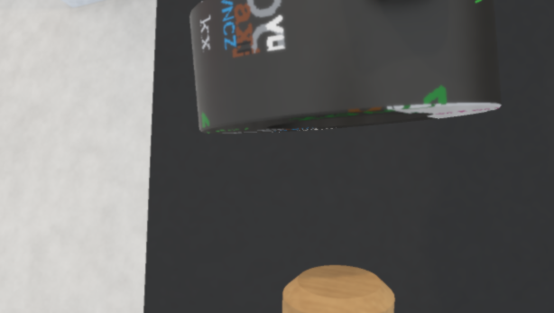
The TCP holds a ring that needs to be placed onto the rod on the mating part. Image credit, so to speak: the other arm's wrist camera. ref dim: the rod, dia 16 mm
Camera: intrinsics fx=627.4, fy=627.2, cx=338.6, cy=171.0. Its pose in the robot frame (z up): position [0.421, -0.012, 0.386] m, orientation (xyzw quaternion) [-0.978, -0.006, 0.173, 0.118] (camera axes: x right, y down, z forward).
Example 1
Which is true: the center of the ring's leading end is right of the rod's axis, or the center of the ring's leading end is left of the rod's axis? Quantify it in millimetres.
0 mm
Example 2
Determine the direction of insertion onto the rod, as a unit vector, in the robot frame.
[-0.14, -0.90, -0.42]
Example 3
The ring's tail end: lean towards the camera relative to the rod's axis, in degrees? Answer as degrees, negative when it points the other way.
-11.2
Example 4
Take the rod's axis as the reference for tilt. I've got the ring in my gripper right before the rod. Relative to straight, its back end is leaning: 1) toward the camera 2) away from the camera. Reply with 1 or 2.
2
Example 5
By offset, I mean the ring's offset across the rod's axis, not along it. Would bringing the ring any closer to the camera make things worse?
No
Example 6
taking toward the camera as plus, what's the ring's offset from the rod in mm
-14 mm
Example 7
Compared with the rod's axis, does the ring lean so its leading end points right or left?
Right
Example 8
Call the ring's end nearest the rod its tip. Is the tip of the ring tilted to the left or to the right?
The tip is tilted to the right.
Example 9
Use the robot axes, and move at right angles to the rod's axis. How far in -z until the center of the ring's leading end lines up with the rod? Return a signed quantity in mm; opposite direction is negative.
-12
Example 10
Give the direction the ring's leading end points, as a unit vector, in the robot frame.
[0.04, -0.96, -0.29]
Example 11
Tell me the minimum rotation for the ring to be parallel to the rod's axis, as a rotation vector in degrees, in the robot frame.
[8, 3, -10]
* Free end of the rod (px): (339, 280)
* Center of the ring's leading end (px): (350, 121)
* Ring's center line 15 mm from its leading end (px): (342, 25)
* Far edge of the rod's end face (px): (340, 265)
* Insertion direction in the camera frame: [-0.04, 0.97, 0.22]
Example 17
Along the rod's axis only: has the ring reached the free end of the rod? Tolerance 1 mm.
No
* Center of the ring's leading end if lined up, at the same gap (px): (346, 136)
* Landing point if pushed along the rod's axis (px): (344, 246)
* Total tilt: 13.3°
